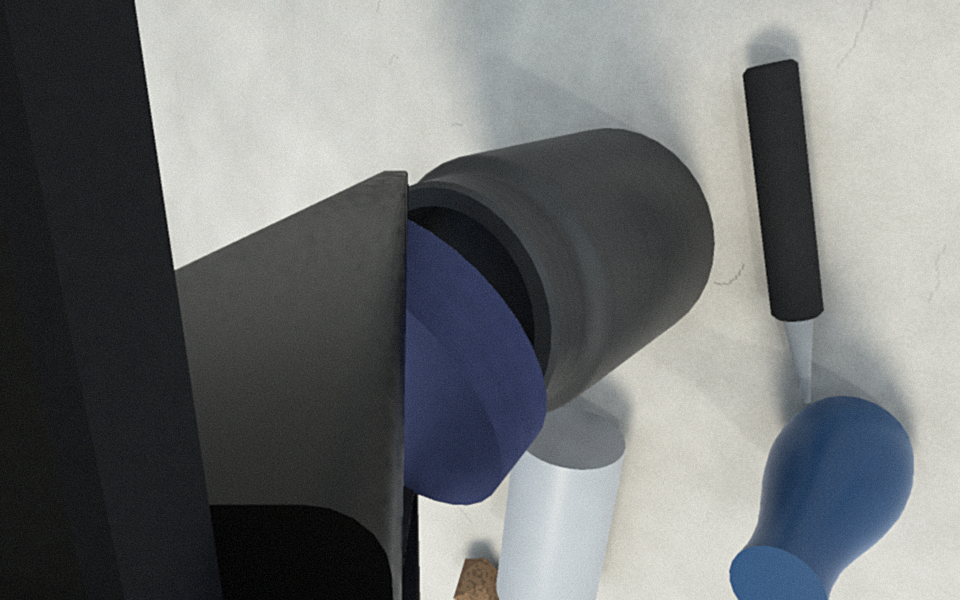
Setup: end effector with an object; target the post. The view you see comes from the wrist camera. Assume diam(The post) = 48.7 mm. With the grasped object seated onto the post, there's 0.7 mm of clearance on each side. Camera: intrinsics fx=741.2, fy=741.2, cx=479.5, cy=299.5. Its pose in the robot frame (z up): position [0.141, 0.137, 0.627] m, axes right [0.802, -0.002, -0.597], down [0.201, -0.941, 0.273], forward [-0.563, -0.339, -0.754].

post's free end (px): [445, 310]
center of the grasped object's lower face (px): [414, 337]
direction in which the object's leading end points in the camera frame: [0.58, -0.58, 0.57]
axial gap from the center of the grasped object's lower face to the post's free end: 12.8 mm
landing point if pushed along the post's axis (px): [460, 315]
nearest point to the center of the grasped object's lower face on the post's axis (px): [399, 331]

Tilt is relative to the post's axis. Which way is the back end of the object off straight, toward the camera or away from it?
Away from the camera, by 12°.

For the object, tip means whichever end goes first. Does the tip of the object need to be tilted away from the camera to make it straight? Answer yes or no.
yes

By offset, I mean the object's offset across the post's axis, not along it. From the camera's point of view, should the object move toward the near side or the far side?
Toward the far side.

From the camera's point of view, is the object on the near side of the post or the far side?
The near side.

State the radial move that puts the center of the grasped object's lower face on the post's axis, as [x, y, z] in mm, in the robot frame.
[-3.6, 0.2, 0.0]

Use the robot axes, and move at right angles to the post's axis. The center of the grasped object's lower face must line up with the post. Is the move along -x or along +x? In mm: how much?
3.6 mm -x

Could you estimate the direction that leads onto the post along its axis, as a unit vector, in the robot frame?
[0.00, 0.00, -1.00]

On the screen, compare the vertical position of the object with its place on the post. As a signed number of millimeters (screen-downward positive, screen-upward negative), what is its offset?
+2.0 mm

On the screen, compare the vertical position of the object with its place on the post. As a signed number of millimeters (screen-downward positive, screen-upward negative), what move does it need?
-2.0 mm
